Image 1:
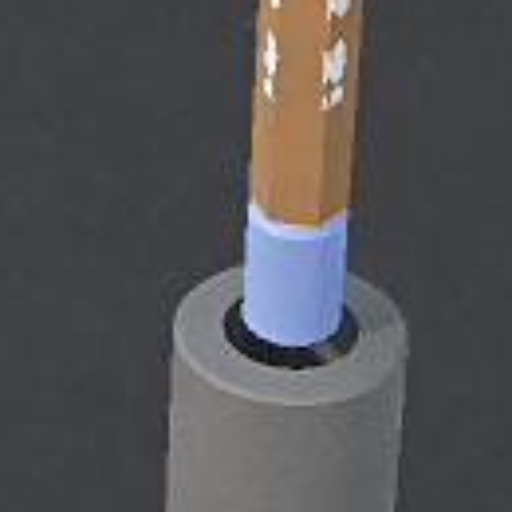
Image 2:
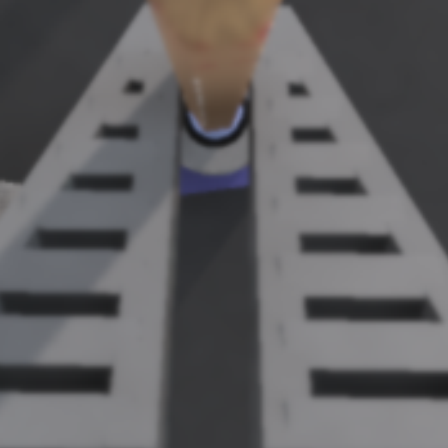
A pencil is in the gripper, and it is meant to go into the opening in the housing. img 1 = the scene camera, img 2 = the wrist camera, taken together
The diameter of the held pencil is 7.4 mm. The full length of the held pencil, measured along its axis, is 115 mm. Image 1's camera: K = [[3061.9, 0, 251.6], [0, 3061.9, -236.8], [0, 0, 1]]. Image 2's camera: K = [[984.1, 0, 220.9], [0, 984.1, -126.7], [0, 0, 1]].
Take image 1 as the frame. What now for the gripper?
It's lined up and straight, so push it straight in.

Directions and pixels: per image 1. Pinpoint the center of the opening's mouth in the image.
(291, 326)

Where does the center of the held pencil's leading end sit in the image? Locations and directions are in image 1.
(291, 325)

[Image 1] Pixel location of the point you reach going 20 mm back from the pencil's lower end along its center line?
(304, 102)

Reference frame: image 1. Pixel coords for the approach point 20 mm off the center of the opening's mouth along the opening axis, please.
(305, 104)

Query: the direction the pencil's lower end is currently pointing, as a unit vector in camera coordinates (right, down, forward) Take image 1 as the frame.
[-0.04, 0.89, 0.45]

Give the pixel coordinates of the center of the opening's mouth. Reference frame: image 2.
(215, 112)

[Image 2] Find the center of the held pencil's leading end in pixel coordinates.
(215, 112)

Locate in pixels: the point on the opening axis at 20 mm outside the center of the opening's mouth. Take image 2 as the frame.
(215, 102)

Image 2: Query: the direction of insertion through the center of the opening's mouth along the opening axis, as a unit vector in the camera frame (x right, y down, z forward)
[-0.01, 0.30, 0.96]

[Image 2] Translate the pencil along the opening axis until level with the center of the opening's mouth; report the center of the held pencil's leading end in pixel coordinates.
(215, 112)

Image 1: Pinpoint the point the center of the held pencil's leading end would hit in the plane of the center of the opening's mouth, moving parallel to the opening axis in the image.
(290, 327)

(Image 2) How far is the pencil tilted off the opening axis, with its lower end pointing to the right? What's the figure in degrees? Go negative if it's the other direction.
0
